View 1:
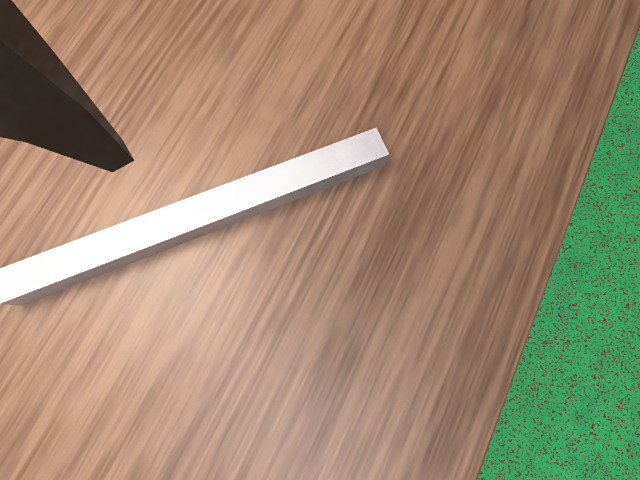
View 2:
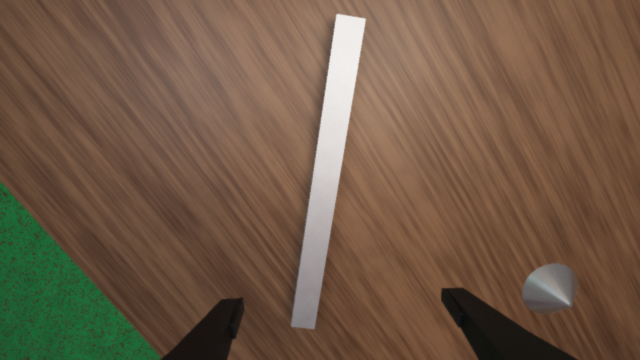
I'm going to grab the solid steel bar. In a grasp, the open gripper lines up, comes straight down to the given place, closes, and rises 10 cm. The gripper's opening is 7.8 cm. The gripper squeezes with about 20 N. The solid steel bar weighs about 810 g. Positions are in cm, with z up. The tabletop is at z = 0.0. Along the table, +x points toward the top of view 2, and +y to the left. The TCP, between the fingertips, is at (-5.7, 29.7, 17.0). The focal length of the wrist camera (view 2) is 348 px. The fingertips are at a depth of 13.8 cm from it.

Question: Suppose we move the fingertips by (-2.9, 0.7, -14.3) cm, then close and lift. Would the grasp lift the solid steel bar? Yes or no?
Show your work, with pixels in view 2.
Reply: Open fingertips: (269, 233) and (365, 229)
Their height above the table: 2.7 cm
Way in: clear.
Between the pads: nothing. They close 0.8 cm short of it.
Answer: No

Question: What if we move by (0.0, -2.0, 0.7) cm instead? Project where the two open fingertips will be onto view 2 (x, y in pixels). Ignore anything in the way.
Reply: (295, 313) and (500, 303)

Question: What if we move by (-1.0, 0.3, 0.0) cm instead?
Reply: (238, 325) and (431, 315)
